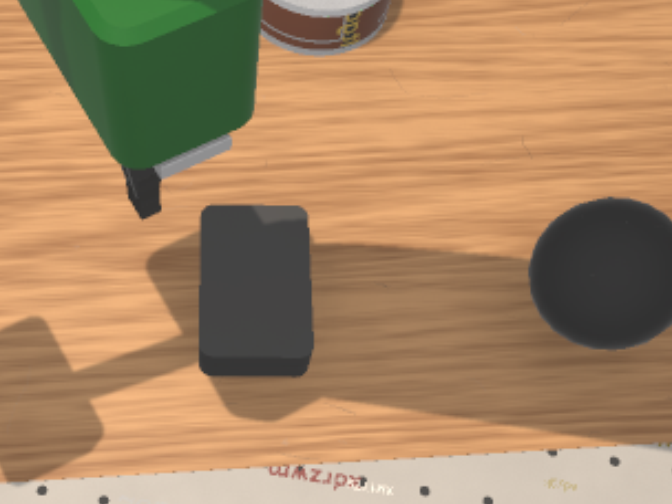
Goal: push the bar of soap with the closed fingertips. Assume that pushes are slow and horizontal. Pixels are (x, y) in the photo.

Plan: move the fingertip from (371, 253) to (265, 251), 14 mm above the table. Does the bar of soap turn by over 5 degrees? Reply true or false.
true

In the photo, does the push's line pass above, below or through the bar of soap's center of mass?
Above it
